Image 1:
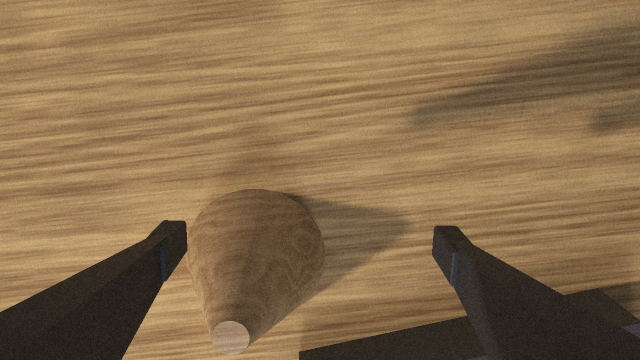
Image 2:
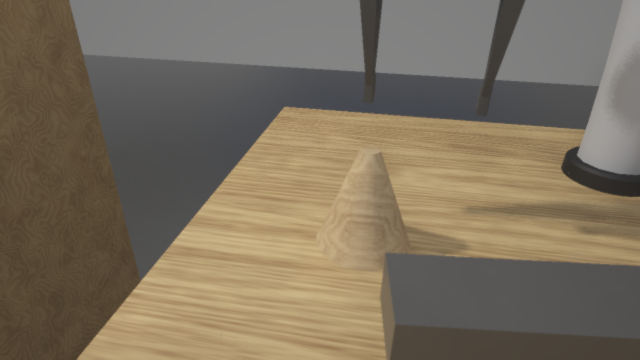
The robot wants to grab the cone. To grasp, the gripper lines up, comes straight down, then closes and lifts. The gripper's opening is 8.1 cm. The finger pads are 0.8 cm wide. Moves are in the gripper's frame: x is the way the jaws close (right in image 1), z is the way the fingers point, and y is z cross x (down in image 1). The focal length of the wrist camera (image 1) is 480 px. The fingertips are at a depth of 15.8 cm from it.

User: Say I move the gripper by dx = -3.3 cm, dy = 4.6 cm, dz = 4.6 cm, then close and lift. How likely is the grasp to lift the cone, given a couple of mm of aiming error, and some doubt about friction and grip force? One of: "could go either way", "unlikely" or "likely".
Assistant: likely
